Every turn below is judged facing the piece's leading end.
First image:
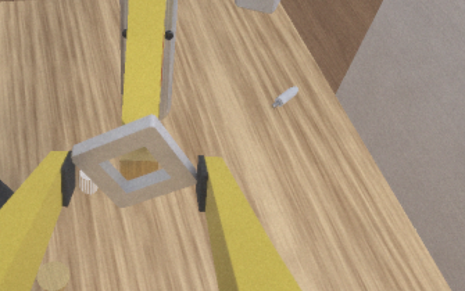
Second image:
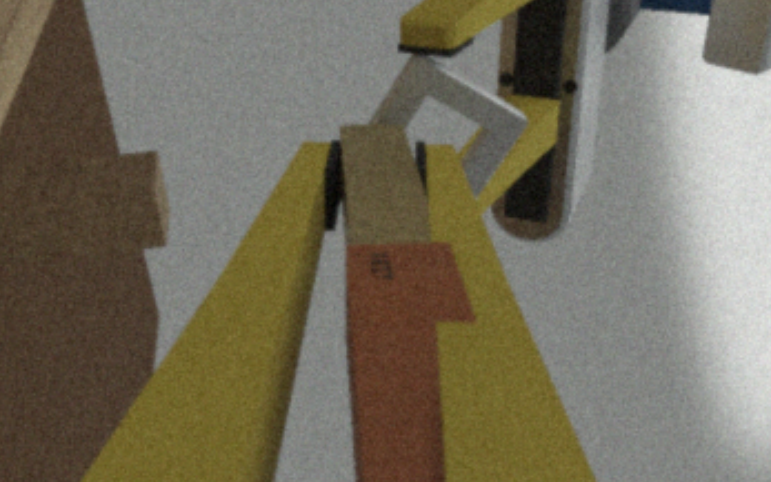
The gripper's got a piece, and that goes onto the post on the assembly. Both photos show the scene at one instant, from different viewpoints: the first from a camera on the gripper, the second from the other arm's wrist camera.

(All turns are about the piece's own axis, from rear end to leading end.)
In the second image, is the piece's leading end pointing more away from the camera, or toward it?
toward
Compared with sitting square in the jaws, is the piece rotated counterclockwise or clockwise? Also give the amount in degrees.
clockwise, 31°
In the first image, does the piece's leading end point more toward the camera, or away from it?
away
